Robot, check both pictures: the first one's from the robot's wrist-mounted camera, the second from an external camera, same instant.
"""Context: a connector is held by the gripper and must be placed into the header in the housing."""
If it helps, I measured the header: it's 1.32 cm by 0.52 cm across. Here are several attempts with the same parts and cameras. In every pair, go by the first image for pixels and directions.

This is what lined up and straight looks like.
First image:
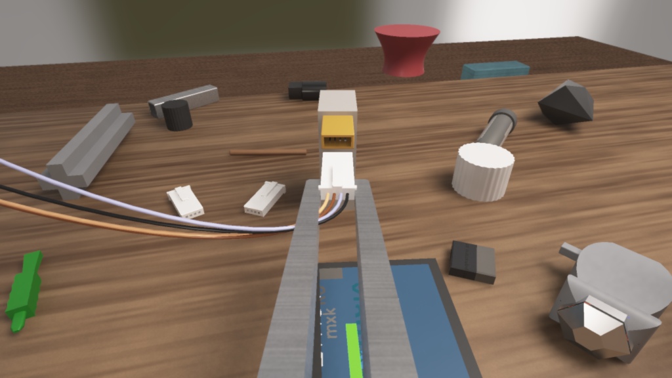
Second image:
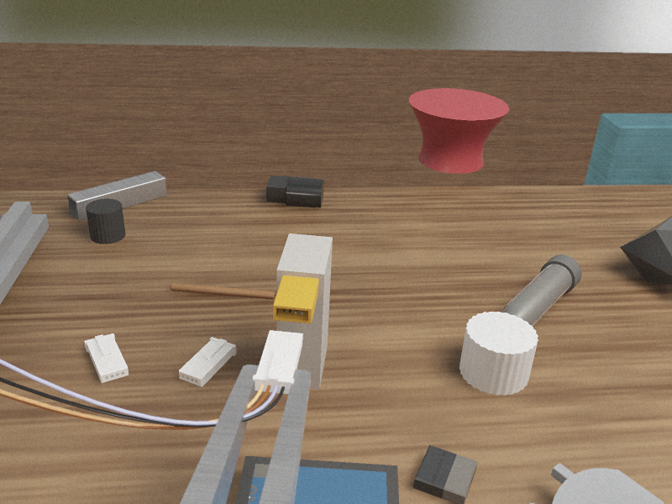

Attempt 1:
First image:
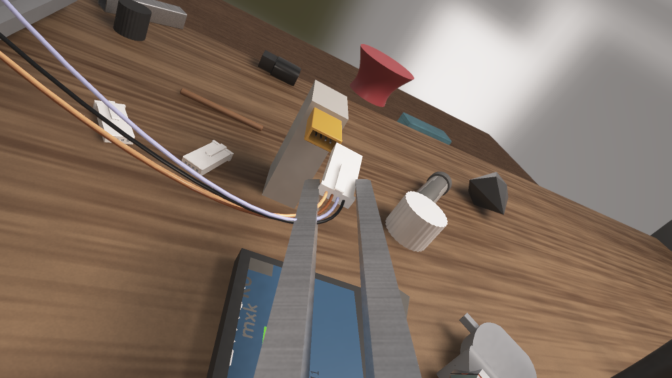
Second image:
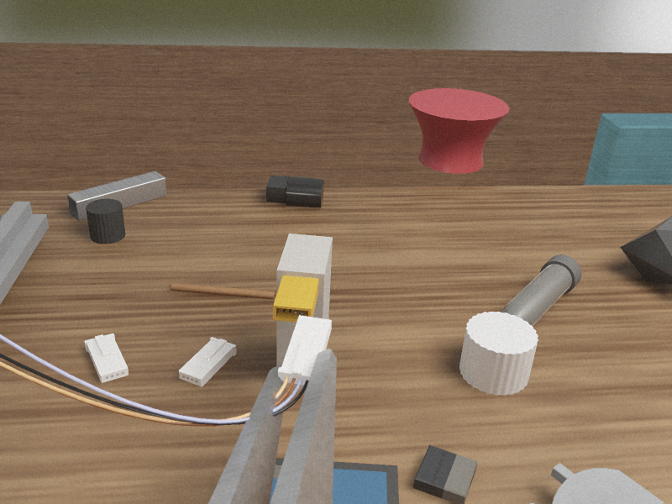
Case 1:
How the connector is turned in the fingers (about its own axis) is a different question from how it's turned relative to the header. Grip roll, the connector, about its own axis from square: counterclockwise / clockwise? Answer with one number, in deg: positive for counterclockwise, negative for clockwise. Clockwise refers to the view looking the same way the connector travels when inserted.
-27
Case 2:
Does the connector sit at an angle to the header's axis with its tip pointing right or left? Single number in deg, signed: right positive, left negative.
+10
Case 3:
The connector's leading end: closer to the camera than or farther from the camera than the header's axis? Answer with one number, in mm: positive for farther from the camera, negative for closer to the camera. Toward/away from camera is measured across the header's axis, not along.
+1.9
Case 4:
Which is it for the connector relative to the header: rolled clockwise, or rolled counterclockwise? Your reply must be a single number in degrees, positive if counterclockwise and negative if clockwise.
+1
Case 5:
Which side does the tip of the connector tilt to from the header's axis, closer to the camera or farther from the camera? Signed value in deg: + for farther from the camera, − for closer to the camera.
-7
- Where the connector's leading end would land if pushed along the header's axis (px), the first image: (346, 144)
